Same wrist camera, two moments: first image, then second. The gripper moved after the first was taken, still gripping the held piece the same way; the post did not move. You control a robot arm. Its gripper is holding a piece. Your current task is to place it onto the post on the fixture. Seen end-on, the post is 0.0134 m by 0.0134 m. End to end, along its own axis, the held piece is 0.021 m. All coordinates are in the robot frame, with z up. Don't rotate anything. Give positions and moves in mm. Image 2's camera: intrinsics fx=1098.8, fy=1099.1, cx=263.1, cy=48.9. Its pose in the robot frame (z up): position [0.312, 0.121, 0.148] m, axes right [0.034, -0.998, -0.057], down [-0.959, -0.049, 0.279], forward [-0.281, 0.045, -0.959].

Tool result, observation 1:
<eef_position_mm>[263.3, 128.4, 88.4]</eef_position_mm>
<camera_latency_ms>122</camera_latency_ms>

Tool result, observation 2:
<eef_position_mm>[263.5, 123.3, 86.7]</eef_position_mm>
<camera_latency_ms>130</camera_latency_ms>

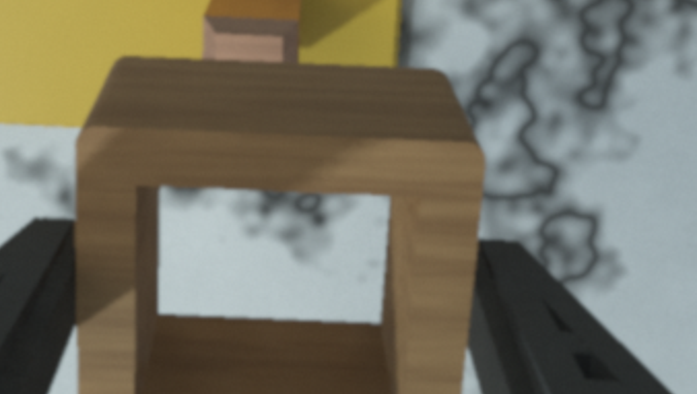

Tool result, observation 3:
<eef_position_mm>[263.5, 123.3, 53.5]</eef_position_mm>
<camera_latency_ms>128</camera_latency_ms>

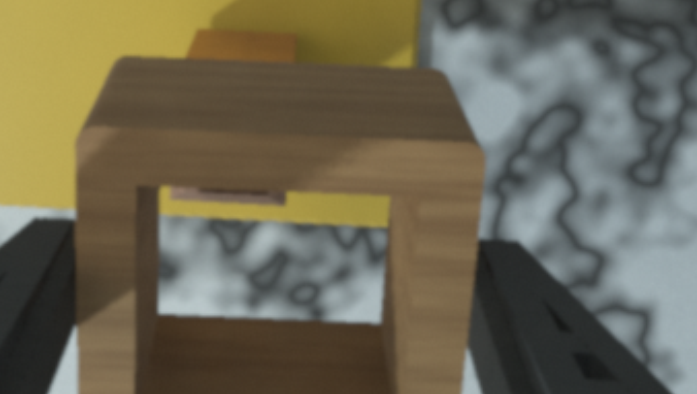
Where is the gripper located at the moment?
[263.5, 123.3, 53.5]
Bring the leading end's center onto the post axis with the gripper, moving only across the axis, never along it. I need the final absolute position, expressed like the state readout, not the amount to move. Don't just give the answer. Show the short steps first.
Now at [263.5, 123.3, 53.5]
Move by [3.2, 5.7, 0.0]
x: 263.5 + 3.2 = 266.7
y: 123.3 + 5.7 = 129.0
z: 53.5 + 0.0 = 53.5
So: [266.7, 129.0, 53.5]
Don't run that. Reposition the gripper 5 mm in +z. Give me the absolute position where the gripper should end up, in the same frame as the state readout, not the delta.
[263.5, 123.3, 58.5]
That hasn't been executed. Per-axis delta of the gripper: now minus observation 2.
[0.0, 0.0, -33.2]
